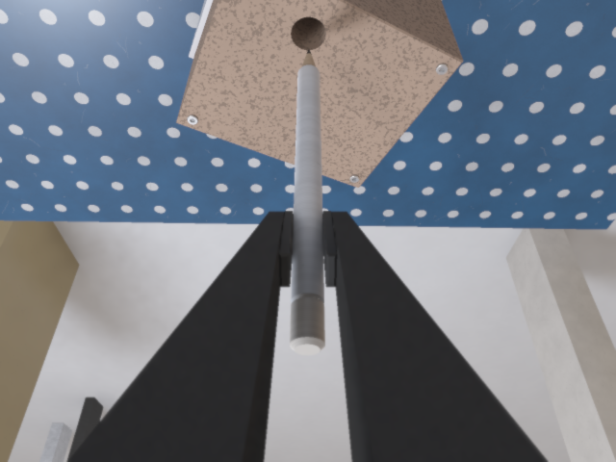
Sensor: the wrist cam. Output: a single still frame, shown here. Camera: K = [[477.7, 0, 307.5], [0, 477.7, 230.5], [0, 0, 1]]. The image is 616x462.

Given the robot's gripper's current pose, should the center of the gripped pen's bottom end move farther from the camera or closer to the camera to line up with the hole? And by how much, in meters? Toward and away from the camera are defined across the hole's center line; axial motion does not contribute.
closer, 0.0020 m

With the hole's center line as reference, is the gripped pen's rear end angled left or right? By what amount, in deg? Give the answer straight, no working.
0 degrees
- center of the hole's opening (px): (308, 34)
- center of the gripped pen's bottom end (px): (308, 50)
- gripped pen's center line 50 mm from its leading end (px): (308, 150)
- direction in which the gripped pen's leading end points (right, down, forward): [0.00, -0.78, 0.63]
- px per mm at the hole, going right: 2.9
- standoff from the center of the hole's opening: 0.0068 m
